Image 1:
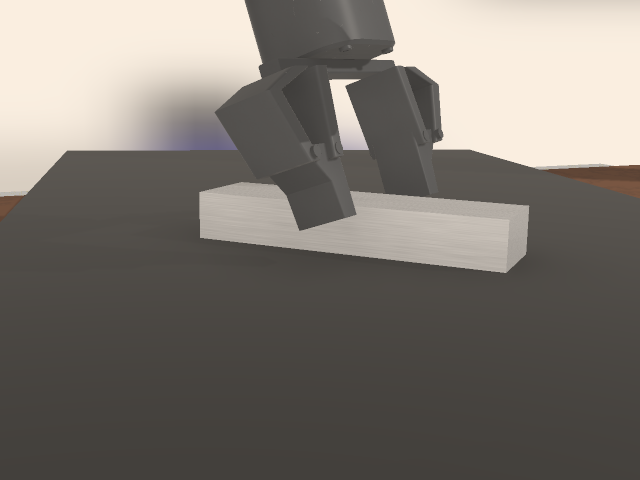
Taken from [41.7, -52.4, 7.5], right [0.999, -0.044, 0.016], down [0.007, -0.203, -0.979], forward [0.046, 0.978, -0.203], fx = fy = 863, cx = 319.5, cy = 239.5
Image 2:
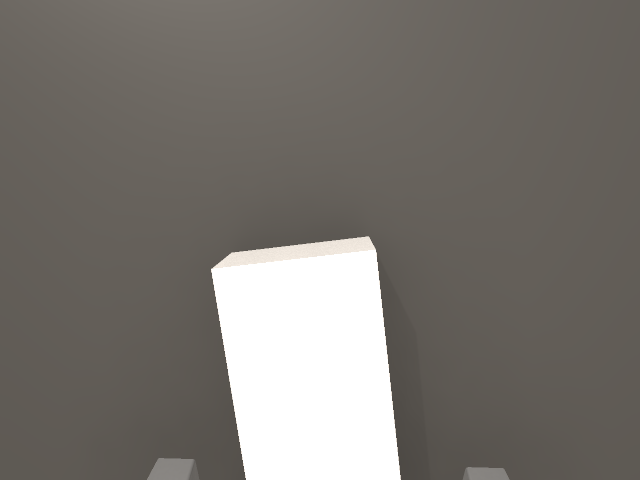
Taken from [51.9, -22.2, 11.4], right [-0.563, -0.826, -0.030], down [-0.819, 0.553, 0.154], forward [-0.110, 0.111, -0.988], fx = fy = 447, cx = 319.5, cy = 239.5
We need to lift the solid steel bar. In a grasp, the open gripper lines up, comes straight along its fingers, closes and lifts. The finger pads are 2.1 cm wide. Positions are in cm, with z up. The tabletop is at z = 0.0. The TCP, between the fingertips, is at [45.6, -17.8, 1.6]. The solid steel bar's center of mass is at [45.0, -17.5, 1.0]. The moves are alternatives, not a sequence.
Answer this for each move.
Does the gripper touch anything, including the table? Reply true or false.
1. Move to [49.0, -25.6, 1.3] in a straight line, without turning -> true
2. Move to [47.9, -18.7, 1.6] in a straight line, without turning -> false
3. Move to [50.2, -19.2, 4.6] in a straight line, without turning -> false
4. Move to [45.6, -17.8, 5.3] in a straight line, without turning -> false
